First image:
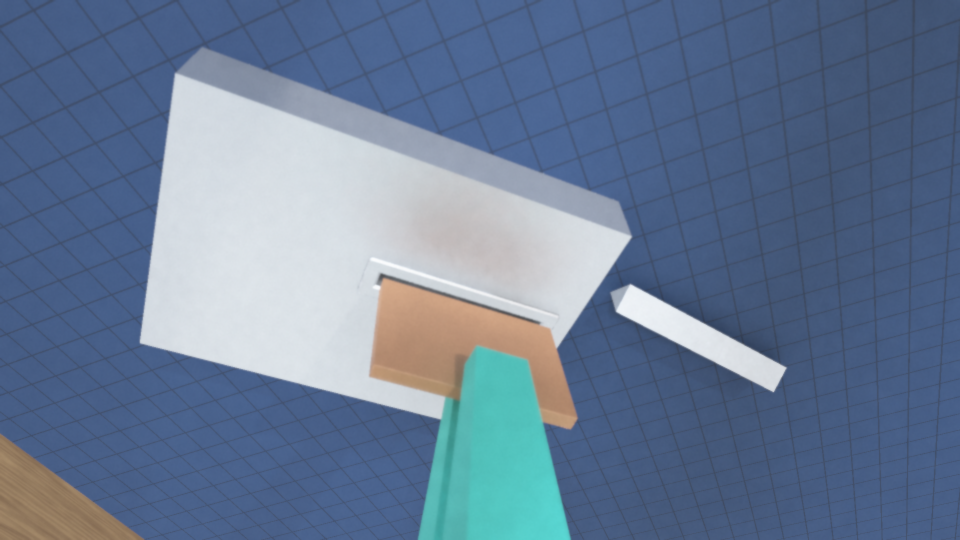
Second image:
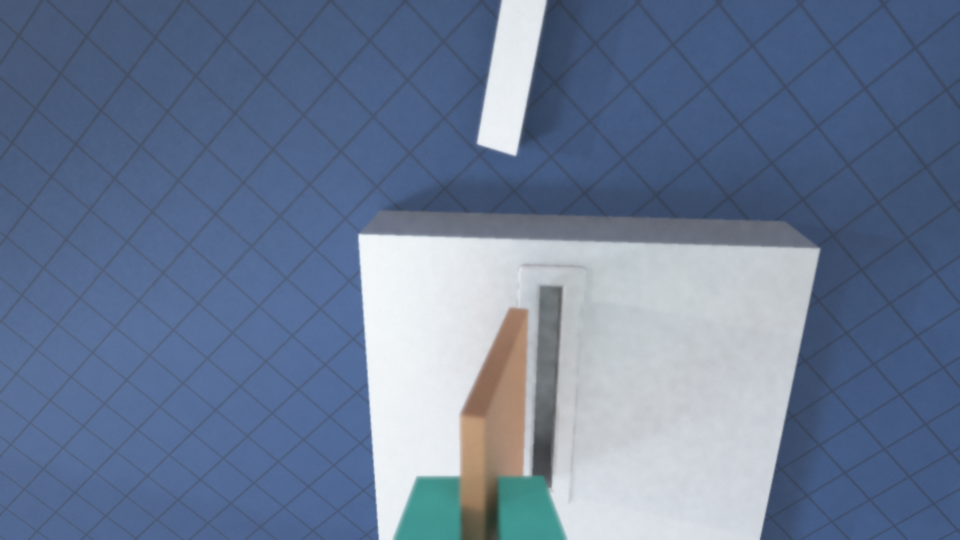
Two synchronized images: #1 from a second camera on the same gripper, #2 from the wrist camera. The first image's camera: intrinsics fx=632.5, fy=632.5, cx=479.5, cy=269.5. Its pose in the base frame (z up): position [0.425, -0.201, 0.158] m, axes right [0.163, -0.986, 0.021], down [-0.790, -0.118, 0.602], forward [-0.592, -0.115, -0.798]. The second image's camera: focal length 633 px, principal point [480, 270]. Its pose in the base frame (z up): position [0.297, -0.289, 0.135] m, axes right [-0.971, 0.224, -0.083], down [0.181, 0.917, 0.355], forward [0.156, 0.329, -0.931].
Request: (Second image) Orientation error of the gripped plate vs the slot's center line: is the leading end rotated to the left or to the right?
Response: right
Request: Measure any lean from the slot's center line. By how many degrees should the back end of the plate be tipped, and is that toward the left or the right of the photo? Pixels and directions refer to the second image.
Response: 8°, toward the right.
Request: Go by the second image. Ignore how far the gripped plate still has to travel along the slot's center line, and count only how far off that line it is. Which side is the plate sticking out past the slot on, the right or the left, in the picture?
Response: left
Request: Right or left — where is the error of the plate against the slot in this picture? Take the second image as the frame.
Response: Left
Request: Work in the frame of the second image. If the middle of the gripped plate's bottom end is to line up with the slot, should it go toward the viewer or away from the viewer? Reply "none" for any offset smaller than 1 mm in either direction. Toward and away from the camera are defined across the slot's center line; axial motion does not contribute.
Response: none
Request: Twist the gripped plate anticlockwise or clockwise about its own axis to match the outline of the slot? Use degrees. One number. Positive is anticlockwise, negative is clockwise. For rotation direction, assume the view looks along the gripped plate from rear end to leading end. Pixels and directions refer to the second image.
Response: 0
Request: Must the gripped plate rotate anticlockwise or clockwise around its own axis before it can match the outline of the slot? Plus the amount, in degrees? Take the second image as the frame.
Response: 0 deg
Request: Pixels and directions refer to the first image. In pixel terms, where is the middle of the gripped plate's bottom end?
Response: [467, 308]
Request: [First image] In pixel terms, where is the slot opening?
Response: [460, 305]
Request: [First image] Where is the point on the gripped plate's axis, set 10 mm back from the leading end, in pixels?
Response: [469, 330]
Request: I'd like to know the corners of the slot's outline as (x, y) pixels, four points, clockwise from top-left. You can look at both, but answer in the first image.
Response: [380, 274], [541, 323], [534, 334], [375, 286]
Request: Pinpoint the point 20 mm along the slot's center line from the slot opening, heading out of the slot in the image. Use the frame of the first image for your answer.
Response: [460, 355]
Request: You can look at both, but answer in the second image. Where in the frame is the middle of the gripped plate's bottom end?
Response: [516, 417]
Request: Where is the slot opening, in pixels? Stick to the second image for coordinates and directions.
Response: [546, 395]
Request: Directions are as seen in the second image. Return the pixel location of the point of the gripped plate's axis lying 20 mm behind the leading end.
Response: [495, 482]
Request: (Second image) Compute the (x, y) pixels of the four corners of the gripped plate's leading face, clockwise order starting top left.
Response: [509, 306], [528, 308], [522, 514], [505, 512]
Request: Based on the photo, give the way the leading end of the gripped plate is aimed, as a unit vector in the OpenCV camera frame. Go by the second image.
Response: [0.23, -0.35, 0.91]
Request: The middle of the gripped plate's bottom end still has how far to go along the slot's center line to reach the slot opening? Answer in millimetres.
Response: 8 mm
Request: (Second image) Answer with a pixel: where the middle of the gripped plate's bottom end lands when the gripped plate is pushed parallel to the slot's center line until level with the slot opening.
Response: [517, 395]
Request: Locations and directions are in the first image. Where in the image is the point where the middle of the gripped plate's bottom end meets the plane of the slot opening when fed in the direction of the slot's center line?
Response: [467, 289]
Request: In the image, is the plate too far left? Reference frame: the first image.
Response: No
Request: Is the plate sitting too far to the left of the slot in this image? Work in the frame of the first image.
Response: No
